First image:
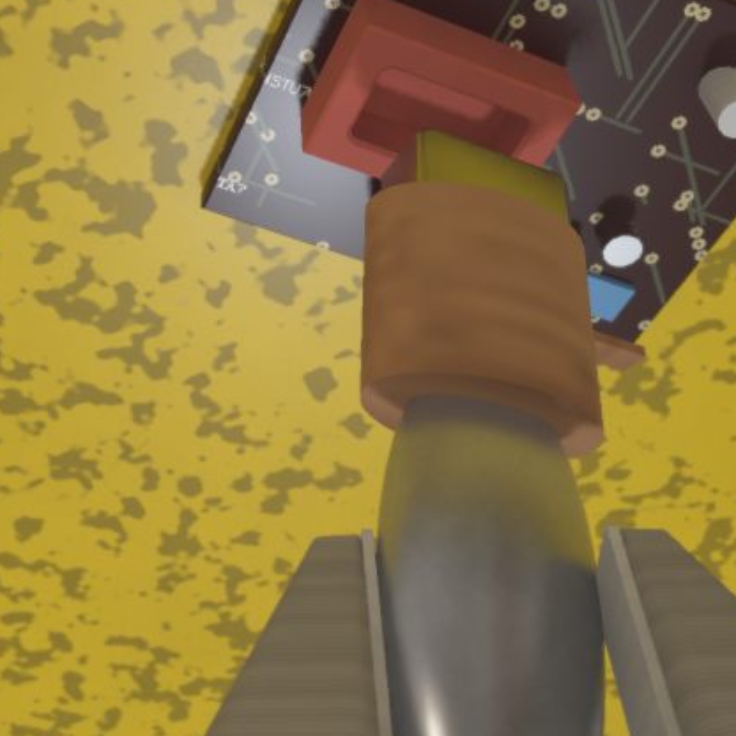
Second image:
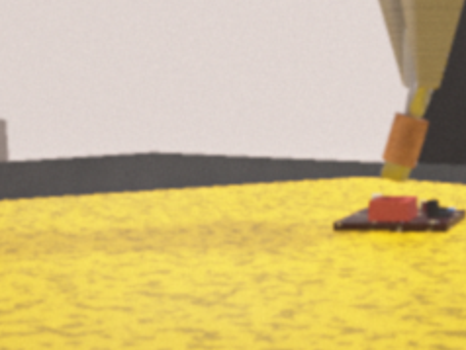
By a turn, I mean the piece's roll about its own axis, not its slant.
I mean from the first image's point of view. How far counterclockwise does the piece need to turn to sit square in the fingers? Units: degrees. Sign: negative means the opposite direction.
25
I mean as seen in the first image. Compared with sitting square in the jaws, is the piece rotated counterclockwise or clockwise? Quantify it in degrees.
clockwise, 25 degrees
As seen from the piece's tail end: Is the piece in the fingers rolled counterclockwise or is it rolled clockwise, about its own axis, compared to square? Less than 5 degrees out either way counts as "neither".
clockwise
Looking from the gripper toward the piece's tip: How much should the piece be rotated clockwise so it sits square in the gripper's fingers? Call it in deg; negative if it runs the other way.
-25
